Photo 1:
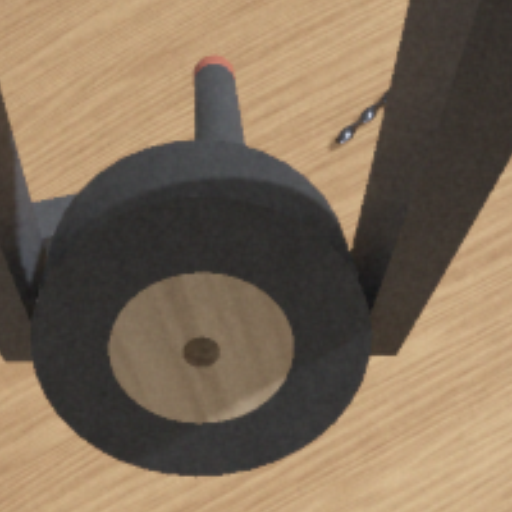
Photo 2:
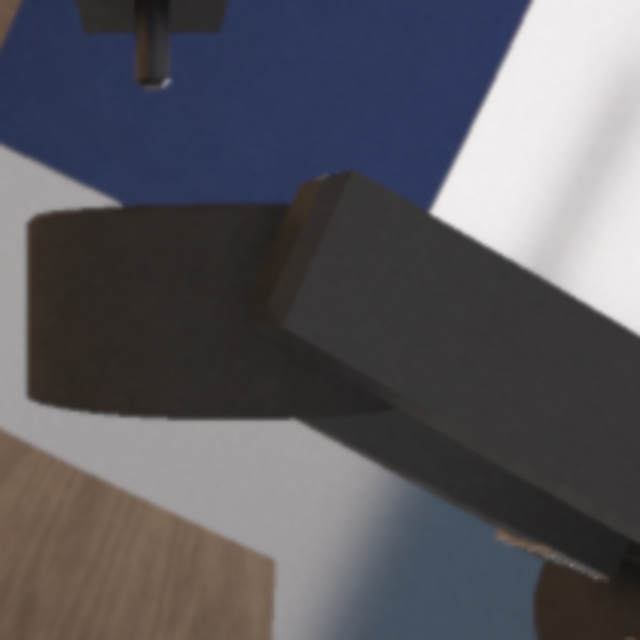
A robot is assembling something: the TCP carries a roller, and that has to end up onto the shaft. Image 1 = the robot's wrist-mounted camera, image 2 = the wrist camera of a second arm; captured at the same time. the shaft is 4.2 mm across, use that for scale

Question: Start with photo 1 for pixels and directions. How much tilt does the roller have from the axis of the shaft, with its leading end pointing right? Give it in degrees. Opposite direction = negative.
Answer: 0
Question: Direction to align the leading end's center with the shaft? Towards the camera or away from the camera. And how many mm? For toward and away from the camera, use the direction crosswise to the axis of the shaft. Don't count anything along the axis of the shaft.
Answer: 7.6 mm away
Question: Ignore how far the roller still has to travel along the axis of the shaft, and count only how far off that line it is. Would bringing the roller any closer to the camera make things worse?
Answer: Yes
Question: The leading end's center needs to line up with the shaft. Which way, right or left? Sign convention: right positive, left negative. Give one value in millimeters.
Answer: 5.2
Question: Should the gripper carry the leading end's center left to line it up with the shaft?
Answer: No
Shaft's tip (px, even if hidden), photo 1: (230, 267)
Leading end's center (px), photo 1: (199, 277)
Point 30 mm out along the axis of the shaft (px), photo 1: (237, 367)
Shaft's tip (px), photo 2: (152, 87)
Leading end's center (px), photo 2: (227, 218)
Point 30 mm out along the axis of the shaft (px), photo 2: (153, 337)
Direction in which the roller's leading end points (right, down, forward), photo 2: [0.00, -1.00, 0.08]
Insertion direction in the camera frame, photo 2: [0.00, -1.00, 0.09]
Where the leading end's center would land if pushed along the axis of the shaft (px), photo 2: (226, 82)
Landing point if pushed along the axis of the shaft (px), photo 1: (198, 230)
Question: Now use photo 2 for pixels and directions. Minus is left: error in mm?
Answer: 8.9 mm
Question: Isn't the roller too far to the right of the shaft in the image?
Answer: Yes
